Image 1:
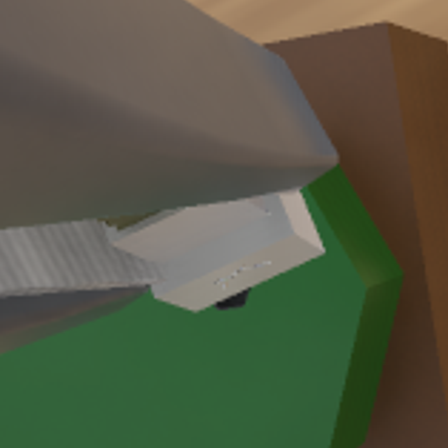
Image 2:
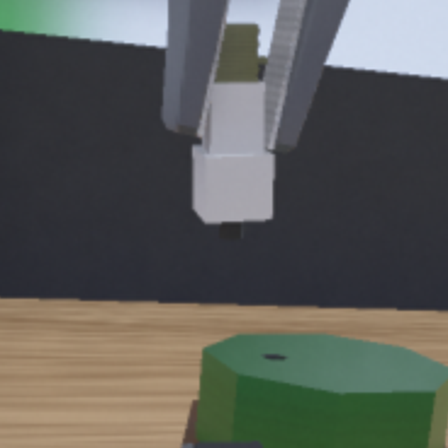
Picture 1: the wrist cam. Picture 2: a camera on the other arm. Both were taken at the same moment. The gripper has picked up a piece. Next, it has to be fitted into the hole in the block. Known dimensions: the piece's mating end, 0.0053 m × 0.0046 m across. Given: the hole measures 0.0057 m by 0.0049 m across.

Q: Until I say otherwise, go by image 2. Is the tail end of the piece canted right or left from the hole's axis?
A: Left
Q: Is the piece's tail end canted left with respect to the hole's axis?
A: Yes
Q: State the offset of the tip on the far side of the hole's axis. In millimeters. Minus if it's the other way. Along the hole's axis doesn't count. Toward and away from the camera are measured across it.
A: -5.7
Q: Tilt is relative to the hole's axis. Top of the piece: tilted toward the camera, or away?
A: Toward
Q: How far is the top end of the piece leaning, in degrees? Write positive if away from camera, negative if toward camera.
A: -10°
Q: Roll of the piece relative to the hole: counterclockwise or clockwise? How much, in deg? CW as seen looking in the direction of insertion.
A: Counterclockwise, 16 deg
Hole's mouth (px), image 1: (227, 285)
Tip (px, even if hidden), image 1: (250, 233)
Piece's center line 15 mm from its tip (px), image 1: (208, 209)
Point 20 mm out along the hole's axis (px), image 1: (168, 301)
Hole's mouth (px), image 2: (274, 357)
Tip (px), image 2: (231, 237)
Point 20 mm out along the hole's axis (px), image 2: (283, 266)
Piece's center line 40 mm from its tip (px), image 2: (234, 30)
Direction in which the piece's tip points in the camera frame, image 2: [-0.01, 0.91, 0.42]
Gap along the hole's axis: 25.7 mm
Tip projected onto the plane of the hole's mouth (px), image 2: (221, 358)
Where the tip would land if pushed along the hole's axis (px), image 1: (316, 221)
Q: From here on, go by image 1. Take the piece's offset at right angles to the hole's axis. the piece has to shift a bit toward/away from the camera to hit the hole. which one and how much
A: away, 11.8 mm
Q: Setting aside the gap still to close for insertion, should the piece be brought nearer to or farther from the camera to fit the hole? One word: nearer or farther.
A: farther
